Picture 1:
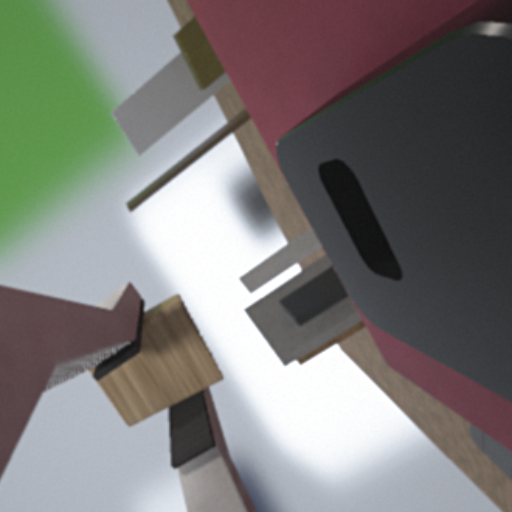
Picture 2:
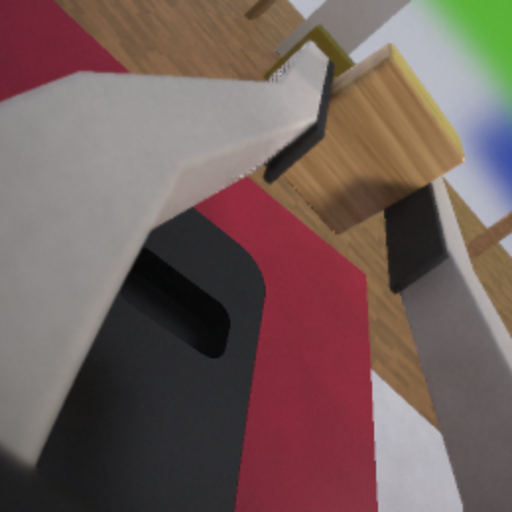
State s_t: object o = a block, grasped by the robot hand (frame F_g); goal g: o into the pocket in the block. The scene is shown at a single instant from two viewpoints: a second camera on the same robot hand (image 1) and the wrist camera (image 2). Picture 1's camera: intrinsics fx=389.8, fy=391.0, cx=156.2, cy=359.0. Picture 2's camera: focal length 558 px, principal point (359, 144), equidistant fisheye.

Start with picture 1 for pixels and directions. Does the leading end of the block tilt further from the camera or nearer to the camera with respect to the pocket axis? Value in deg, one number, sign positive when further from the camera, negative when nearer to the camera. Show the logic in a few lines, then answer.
If it were straight, the block would be seen about 95° from end-on
It's seen about 92° from end-on
Its tail end leans 95 - 92 = 3° nearer to the camera, so its leading end points further from the camera
So: 3
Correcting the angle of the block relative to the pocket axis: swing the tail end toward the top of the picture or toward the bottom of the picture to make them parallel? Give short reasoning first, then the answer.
Leading end at (201, 335)
20 mm back along its center line: (124, 376)
If it were straight, that would be at (130, 383)
The difference has a component of 8.4 px toward the top of the picture
At about 4.32 px/mm, that's 8.4 / 4.32 = 1.9 mm
Its tail end leans asin(1.9 / 20) = 5° that way, so its leading end points toward the bottom of the picture
So: Down
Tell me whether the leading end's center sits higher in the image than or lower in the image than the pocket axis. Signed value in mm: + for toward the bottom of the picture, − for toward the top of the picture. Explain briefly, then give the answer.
Leading end at (201, 335), pocket at (358, 222)
Gap along the axis ≈ 38.0 mm
Pushed straight in, it lands at (359, 230)
Its miss has a component of 7.4 px toward the bottom of the picture
Scale that way ≈ 5.05 px/mm
Offset = 7.4 / 5.05 = 1.5 mm
So: 1.5
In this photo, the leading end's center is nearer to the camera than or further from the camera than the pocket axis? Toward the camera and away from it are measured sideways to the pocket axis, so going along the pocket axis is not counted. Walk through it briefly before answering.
Picture 1: leading end at (201, 335), pocket at (358, 222)
Picture 2: leading end at (303, 181), pocket at (176, 302)
Let g be the gap along the axis, d the offset away from picture 1's camera, and s the offset downward in picture 1
s ≈ 1.5 mm
In picture 1 it looks 36.5 mm out along the axis: 0.94 g + 0.33 d = 36.5
In picture 2 it looks -2.4 mm across the axis (down is positive): -0.64 d - 0.77 s = -2.4
Solving: g = 38.1 mm, d = 1.9 mm
So: Further
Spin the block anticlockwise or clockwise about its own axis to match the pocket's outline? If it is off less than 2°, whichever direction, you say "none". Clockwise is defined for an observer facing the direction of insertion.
Anticlockwise
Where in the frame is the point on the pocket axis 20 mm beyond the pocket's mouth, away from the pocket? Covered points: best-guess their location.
(269, 282)
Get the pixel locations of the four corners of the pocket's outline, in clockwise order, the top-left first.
(312, 165), (346, 155), (409, 284), (368, 272)
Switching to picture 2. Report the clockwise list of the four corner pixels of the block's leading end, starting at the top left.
(269, 125), (340, 208), (337, 236), (259, 149)
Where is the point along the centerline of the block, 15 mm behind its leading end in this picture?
(377, 133)
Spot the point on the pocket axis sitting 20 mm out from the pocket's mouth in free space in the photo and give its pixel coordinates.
(240, 250)
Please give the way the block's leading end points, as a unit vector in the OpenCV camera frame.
[-0.81, 0.52, 0.29]
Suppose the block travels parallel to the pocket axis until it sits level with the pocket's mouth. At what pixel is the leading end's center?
(170, 292)
